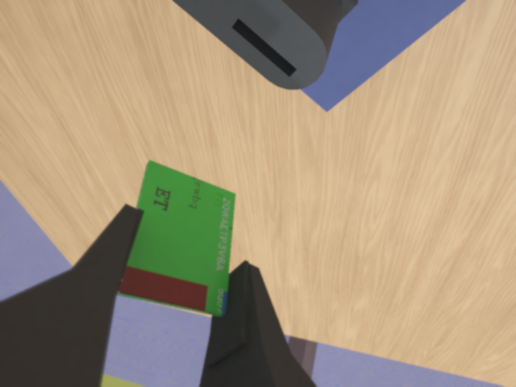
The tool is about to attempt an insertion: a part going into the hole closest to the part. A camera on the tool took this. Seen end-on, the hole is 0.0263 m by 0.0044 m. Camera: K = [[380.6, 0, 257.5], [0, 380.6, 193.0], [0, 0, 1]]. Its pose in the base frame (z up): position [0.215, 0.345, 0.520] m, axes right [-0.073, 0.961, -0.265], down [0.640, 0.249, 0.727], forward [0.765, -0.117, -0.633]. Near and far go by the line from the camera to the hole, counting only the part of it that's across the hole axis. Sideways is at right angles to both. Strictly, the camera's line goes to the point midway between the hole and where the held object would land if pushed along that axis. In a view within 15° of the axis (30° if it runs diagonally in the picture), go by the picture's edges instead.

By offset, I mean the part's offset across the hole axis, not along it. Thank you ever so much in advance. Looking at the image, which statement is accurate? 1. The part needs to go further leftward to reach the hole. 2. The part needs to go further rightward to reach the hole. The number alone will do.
2
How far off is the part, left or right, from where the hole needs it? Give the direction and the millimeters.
0.8 mm left
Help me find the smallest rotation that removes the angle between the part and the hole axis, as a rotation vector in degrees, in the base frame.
[14, -8, 0]
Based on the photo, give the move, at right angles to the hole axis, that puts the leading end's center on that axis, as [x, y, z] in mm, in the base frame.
[-3.7, 2.2, 0.0]
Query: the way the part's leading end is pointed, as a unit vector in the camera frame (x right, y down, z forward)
[0.04, -0.85, 0.53]
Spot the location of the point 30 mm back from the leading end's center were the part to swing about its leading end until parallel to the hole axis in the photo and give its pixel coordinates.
(138, 282)
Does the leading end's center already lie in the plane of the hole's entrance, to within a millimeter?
No
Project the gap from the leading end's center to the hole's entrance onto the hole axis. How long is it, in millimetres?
61.5 mm
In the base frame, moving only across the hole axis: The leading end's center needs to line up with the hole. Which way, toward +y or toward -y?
+y
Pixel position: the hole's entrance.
(264, 48)
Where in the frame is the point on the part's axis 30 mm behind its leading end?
(174, 296)
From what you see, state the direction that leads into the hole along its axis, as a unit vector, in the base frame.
[0.00, 0.00, -1.00]
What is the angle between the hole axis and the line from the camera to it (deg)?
31°
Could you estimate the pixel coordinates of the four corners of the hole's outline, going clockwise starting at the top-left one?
(238, 18), (297, 69), (289, 77), (231, 27)
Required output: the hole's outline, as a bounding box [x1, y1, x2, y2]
[231, 18, 297, 77]
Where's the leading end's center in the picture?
(193, 178)
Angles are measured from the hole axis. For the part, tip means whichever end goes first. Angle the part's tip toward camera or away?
away
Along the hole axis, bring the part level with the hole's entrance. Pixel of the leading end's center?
(258, 57)
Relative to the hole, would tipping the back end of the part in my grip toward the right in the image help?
No
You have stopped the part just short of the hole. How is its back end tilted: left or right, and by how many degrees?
Right, 15°
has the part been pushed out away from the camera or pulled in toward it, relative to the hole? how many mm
pushed out away from the camera, 4.2 mm
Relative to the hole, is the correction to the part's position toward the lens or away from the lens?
Toward the lens
